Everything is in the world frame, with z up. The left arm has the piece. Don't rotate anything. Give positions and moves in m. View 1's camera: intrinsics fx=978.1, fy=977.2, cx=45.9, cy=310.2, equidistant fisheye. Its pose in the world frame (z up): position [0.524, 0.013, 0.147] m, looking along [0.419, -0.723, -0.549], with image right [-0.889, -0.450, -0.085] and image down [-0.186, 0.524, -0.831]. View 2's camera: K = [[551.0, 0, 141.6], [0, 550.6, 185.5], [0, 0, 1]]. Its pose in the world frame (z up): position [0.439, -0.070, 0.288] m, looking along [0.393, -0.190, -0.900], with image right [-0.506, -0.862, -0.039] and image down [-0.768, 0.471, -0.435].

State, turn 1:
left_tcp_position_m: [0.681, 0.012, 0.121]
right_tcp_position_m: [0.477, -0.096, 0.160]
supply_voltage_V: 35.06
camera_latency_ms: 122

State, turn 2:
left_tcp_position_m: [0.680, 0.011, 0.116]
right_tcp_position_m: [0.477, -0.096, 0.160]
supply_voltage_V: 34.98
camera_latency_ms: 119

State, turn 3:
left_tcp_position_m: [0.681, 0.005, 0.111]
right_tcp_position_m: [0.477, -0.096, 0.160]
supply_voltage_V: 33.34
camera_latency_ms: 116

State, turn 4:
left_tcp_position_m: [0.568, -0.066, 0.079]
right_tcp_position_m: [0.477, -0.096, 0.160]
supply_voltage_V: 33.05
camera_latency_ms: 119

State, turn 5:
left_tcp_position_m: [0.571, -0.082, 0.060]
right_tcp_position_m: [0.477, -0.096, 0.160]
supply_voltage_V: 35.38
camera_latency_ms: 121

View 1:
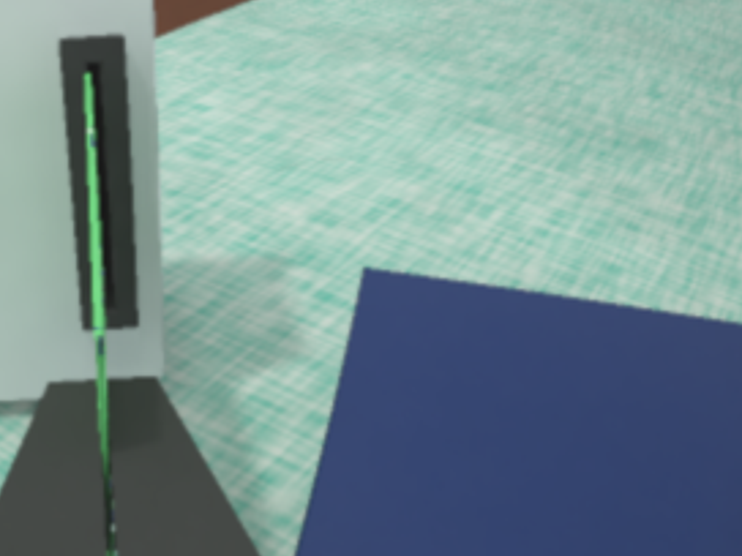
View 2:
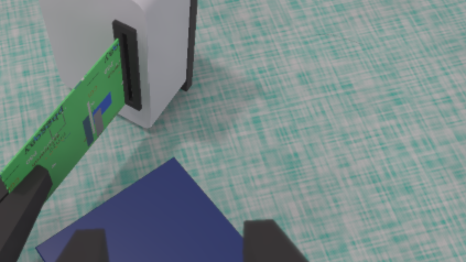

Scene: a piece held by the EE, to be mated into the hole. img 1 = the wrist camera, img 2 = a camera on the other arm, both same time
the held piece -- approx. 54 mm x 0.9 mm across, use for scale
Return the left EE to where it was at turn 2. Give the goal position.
[0.680, 0.011, 0.116]
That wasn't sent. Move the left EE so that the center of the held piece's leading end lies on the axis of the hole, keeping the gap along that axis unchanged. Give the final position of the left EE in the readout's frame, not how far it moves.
[0.570, -0.083, 0.060]
